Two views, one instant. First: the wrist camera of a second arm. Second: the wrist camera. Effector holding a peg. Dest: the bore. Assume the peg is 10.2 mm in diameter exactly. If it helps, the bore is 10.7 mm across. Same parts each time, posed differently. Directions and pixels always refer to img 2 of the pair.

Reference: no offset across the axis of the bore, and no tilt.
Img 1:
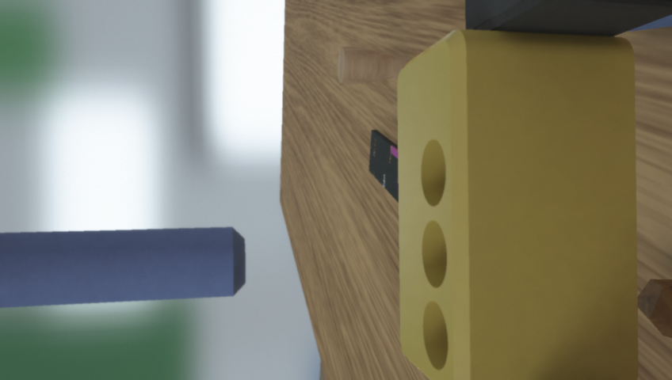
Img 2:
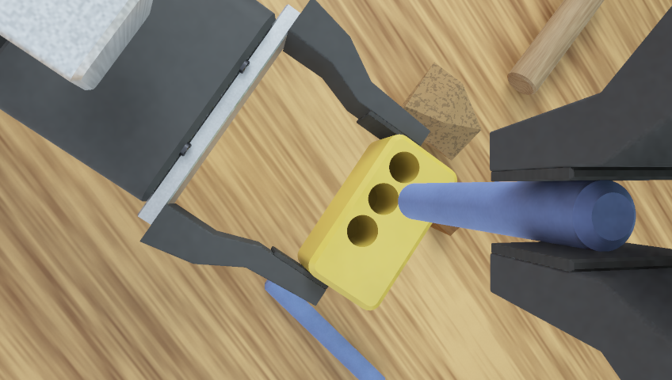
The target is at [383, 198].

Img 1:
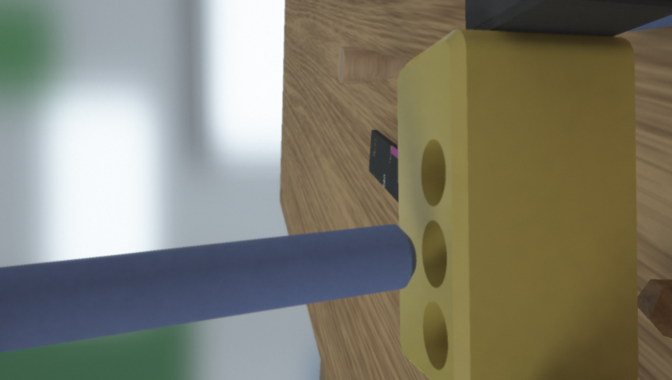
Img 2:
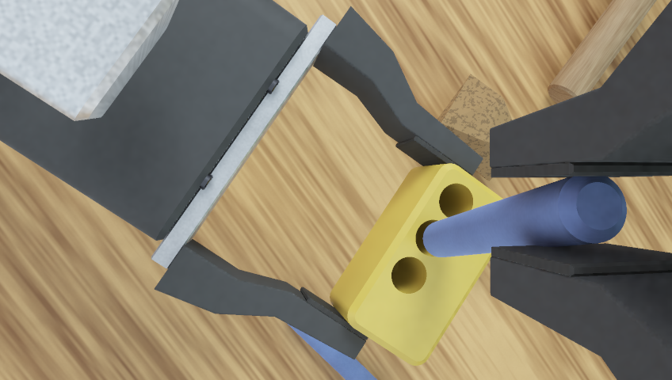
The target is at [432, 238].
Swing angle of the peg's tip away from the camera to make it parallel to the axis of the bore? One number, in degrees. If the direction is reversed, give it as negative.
-8
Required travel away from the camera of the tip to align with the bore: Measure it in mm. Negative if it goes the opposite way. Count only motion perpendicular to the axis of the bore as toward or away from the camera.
-0.1
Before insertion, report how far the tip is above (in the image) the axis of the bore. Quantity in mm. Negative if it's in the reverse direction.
0.0

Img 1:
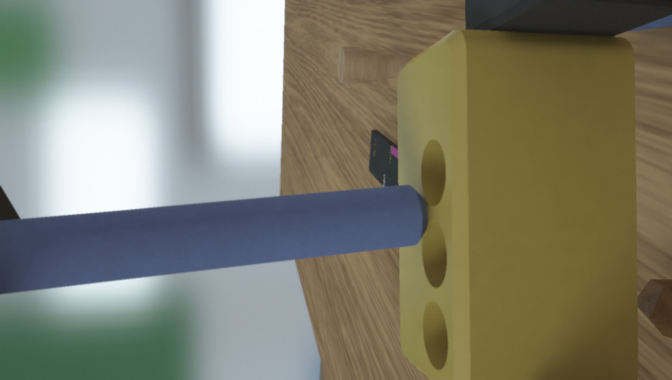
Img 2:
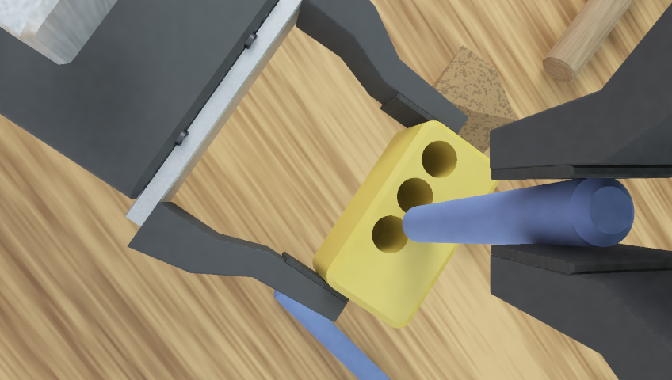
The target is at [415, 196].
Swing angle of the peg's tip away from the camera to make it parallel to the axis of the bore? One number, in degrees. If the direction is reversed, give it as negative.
-1
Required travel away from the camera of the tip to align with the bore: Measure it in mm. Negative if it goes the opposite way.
-1.6
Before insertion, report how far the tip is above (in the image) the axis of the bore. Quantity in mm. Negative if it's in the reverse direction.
-7.7

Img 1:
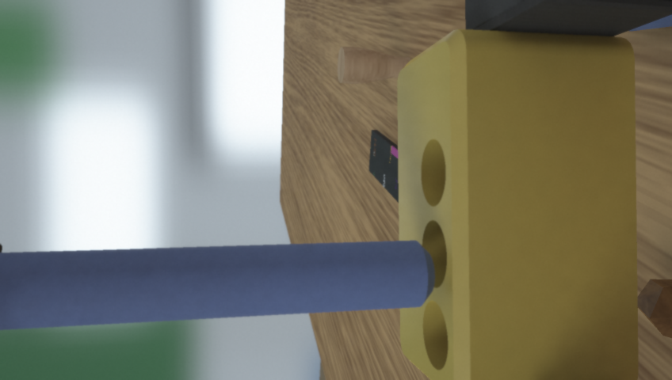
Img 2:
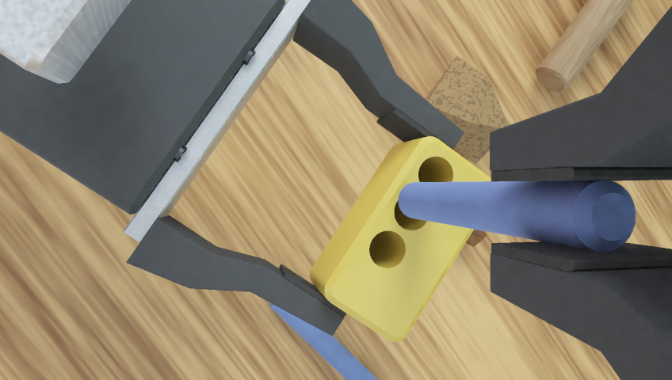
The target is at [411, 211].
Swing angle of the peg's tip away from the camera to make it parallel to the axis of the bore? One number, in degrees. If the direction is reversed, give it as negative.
0
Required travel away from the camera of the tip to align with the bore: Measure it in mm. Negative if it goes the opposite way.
0.7
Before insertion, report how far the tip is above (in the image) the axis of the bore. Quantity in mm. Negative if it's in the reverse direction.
3.4
